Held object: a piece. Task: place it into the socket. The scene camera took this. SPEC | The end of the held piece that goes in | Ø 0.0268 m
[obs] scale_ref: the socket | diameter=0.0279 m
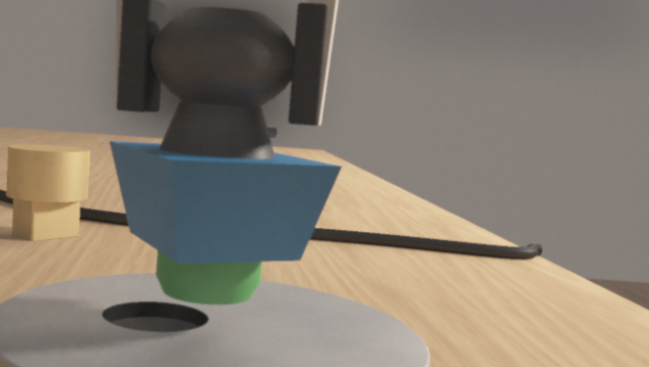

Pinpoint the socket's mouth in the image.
(155,315)
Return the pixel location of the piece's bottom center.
(207,292)
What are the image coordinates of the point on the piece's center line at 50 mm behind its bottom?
(221,96)
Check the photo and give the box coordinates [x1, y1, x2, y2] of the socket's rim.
[102, 301, 208, 332]
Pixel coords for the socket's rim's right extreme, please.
(208,318)
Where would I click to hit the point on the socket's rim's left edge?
(102,312)
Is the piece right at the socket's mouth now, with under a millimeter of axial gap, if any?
No
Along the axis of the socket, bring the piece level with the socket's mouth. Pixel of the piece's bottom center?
(205,324)
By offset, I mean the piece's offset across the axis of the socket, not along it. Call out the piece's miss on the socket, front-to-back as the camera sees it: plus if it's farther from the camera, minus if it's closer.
-4.9 mm
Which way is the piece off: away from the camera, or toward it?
toward
